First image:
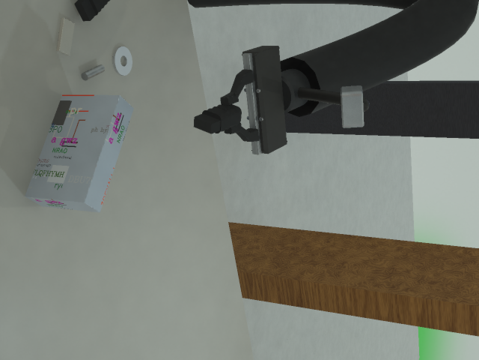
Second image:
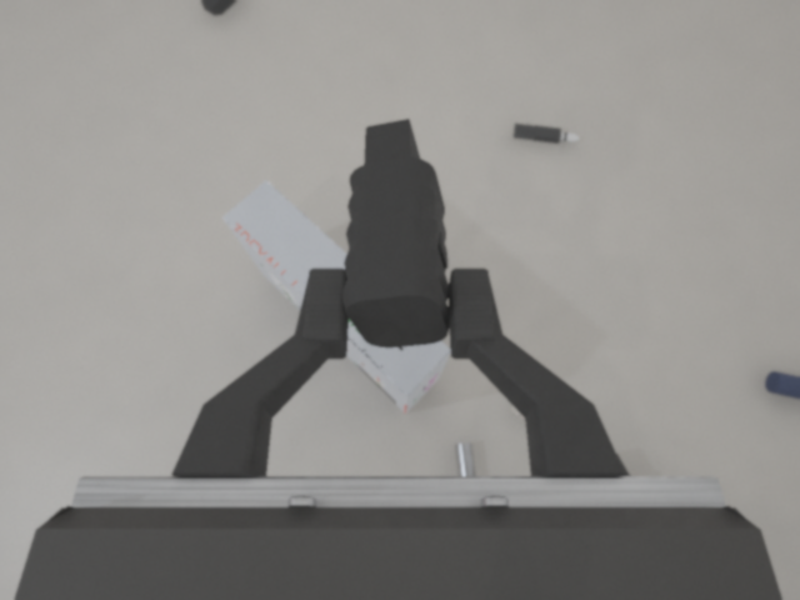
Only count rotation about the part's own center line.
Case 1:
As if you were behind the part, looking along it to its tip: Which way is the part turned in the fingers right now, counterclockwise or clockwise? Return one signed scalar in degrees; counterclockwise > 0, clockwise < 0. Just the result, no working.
+13.3
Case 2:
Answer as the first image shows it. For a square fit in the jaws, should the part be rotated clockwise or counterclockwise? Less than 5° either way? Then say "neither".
Counterclockwise
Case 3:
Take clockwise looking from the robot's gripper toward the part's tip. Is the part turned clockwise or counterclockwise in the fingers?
Counterclockwise
